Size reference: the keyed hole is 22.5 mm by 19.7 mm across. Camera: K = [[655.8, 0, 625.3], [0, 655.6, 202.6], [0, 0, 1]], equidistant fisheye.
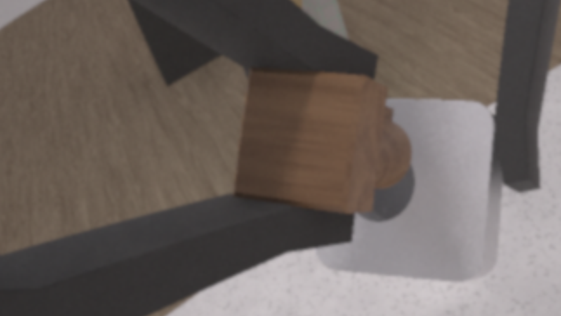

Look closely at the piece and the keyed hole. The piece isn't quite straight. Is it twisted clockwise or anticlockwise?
clockwise
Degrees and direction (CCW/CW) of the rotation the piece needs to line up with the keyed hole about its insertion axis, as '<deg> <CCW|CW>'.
3 CCW
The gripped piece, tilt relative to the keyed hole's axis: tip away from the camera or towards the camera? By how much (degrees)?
4° away
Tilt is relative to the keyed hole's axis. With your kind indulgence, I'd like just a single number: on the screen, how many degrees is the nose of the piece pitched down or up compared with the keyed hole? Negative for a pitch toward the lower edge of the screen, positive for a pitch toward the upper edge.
+3°
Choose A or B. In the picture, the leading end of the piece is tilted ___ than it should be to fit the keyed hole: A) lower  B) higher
B
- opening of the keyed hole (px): (379, 183)
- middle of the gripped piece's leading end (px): (379, 153)
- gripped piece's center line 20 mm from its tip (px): (350, 148)
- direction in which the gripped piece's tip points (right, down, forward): [-0.04, -0.01, 1.00]
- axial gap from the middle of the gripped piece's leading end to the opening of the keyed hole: 4 mm
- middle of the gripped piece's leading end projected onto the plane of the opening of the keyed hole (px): (384, 155)
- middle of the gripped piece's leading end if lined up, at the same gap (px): (373, 181)
